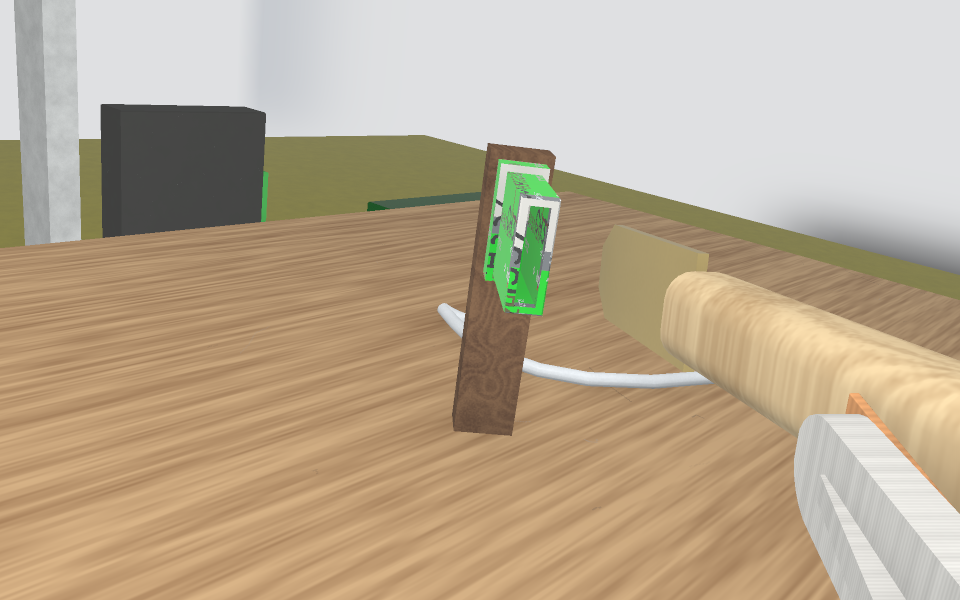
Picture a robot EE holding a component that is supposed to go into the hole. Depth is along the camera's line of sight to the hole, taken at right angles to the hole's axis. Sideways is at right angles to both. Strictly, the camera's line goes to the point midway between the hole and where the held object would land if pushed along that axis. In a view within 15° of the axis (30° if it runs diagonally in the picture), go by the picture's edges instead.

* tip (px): (602, 266)
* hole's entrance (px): (532, 257)
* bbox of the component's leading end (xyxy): [598, 245, 607, 286]
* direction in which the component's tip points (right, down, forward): [-0.18, -0.20, 0.96]
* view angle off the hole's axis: 18°
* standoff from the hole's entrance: 2.2 mm
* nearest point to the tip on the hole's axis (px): (533, 260)
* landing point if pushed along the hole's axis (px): (600, 263)
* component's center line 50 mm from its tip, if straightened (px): (659, 342)
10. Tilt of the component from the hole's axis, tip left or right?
left
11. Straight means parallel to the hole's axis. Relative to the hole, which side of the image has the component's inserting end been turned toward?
Left
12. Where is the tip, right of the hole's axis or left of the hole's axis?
right
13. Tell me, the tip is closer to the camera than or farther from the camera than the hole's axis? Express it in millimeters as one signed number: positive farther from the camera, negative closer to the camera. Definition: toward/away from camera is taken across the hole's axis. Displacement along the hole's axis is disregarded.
10.6
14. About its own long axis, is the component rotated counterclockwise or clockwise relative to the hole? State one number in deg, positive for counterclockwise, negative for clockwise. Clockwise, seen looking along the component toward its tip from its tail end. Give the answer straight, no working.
2
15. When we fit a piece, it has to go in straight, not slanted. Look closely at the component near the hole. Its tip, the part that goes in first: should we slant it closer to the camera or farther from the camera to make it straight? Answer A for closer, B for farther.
A
